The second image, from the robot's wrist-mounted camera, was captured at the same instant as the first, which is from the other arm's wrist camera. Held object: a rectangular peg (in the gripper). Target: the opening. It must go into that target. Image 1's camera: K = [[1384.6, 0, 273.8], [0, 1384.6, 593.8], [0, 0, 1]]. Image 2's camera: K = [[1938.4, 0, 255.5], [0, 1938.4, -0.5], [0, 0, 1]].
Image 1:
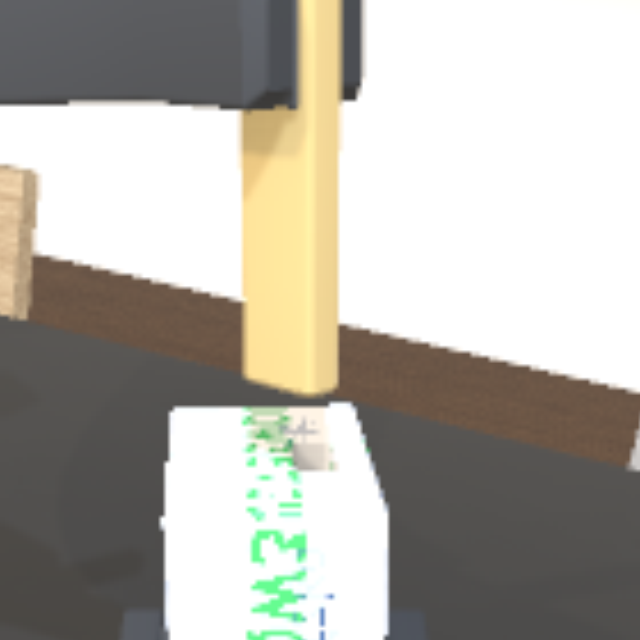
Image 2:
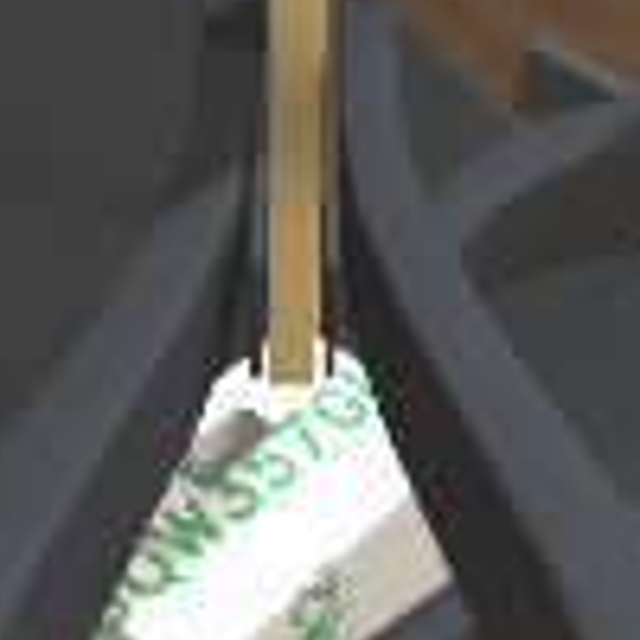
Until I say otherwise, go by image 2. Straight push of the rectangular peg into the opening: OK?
Not yet. Turn the rectangular peg 42 degrees clockwise, as seen from its back end. Move the rectangular peg 7 mm left and 3 mm towards the camera. Then slide it straight in.
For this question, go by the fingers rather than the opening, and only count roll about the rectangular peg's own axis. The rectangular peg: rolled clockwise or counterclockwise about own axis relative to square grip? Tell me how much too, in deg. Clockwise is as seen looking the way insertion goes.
0 degrees
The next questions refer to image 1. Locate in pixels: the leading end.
(290, 386)
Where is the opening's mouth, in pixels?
(314, 458)
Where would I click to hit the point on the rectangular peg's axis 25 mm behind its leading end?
(289, 160)
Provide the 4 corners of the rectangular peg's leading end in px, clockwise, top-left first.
(250, 381), (271, 376), (331, 392), (310, 398)
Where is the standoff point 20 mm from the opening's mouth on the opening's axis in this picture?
(314, 295)
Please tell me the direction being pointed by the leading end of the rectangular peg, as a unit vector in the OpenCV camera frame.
[0.01, 0.91, 0.41]
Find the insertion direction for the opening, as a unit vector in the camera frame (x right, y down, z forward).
[0.01, 0.91, 0.41]
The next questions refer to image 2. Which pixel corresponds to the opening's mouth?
(222, 445)
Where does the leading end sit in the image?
(292, 351)
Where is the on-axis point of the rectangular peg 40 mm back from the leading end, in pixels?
(297, 46)
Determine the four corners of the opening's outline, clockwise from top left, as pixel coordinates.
(164, 463), (242, 401), (279, 428), (201, 492)
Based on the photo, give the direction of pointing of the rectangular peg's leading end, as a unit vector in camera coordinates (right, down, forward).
[0.00, 0.80, 0.60]
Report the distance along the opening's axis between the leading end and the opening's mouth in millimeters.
11 mm
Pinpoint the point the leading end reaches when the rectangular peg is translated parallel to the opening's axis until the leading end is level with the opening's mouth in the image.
(291, 423)
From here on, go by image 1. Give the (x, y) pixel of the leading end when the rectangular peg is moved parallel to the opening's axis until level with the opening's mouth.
(290, 478)
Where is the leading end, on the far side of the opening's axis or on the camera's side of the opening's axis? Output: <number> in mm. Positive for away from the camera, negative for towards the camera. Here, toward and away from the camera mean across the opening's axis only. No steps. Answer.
-7
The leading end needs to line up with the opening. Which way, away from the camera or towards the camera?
away
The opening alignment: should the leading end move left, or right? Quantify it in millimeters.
right, 3 mm
